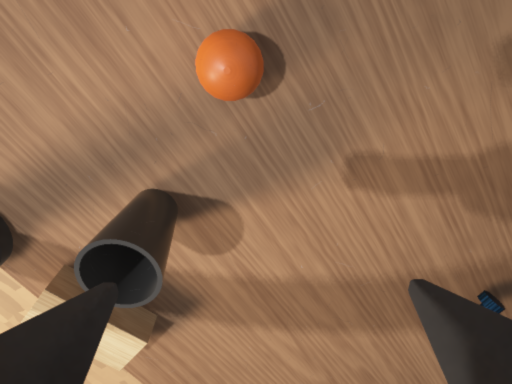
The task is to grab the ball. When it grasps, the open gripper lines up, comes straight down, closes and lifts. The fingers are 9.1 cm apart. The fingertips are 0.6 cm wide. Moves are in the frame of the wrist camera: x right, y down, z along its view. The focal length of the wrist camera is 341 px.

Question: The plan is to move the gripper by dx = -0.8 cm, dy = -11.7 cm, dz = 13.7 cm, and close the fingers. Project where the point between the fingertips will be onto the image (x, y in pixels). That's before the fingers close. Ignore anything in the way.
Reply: (247, 69)

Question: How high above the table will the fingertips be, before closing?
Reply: 2.2 cm

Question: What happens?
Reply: It's held firmly, and lifts cleanly.
